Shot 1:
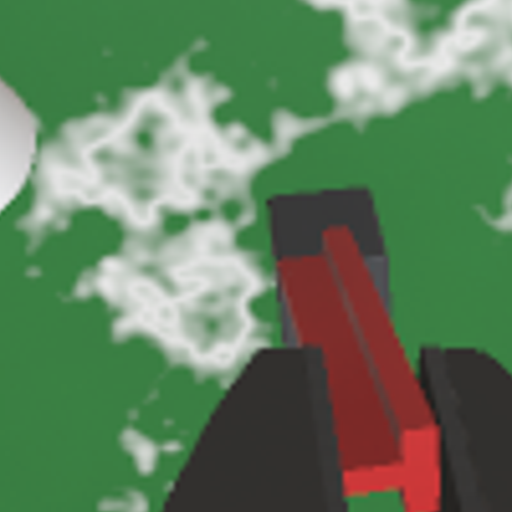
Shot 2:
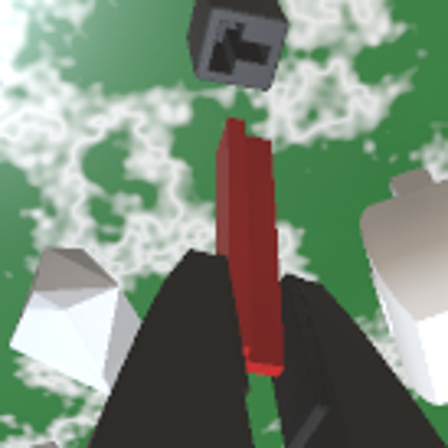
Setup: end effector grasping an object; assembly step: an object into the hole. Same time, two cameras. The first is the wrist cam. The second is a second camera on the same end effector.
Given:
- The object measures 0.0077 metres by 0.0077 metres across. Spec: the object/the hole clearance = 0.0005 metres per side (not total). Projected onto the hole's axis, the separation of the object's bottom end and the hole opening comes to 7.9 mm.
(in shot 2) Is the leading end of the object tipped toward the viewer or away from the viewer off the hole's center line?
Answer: Toward
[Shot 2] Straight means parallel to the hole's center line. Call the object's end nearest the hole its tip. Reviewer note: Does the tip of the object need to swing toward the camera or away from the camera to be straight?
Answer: The tip needs to swing 8° away from the camera.
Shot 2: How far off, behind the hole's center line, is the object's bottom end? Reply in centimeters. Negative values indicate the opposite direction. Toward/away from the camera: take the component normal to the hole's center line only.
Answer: 1.14
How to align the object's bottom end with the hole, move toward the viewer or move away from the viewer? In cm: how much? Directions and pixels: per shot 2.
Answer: 1.14 cm toward
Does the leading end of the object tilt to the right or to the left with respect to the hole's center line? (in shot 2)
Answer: Right
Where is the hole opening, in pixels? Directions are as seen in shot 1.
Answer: (335, 309)
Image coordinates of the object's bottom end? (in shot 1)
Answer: (314, 265)
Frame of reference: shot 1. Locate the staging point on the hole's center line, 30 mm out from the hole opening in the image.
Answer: (367, 488)
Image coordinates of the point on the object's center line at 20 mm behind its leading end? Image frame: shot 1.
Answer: (344, 346)
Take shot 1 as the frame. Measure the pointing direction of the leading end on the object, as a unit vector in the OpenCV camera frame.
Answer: [-0.03, -0.50, 0.86]
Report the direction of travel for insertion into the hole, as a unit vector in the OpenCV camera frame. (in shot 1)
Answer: [0.00, -0.67, 0.74]
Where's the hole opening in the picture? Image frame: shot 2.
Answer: (241, 50)
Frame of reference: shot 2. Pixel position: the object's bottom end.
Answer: (245, 140)
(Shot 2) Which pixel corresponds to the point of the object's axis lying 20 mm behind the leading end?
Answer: (248, 231)
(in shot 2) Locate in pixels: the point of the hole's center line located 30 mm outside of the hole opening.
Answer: (272, 142)
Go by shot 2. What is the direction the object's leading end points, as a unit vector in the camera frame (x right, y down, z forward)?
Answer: [0.09, -0.79, 0.60]
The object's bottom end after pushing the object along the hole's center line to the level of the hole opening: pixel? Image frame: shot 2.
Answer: (239, 117)
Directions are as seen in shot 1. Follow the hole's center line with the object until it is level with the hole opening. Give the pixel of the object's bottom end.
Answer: (307, 225)
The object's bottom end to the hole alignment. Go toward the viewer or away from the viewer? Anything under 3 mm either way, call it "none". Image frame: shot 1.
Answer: Away
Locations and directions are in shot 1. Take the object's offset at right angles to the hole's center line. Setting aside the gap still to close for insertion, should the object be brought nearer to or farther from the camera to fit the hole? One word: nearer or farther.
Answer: farther
